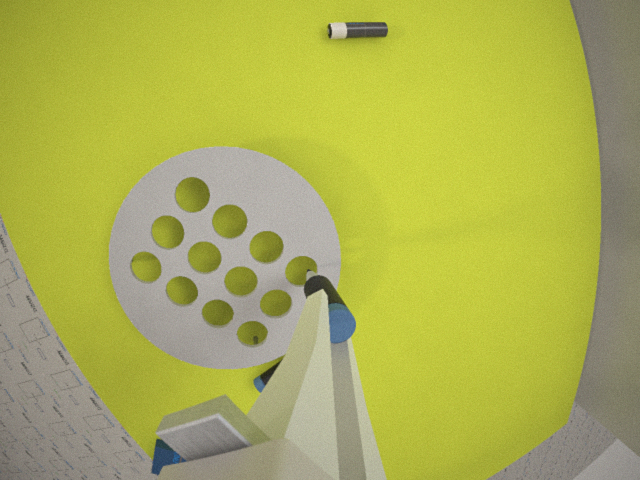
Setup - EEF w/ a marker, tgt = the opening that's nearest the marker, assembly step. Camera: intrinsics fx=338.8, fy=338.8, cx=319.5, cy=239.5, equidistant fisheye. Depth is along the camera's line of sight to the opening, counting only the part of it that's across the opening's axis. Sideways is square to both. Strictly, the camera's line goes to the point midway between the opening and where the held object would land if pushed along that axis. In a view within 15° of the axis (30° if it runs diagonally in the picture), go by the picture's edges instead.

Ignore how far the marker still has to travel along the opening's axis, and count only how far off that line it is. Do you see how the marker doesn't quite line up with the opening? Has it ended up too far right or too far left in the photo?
It's ended up too far right.

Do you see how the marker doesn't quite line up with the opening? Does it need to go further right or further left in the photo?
It needs to go further left.

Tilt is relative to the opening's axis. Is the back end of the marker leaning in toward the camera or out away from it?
toward

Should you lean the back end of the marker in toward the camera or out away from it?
away
